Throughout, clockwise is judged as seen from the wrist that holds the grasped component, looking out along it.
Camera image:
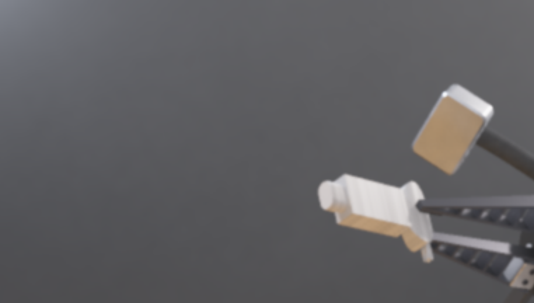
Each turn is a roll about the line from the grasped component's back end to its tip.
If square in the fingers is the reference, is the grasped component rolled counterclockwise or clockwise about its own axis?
Counterclockwise

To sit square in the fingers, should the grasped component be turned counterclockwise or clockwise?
Clockwise

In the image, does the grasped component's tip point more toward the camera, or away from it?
Toward
